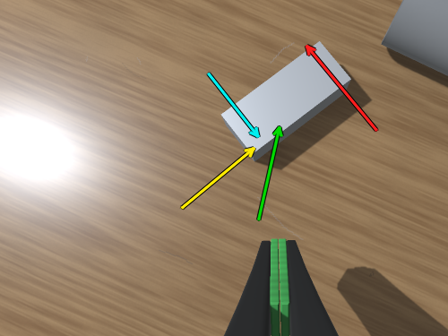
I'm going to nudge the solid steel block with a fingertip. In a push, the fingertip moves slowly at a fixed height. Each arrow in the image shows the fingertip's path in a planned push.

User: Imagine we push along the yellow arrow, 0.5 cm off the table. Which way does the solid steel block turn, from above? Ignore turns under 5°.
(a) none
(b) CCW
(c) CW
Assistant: a
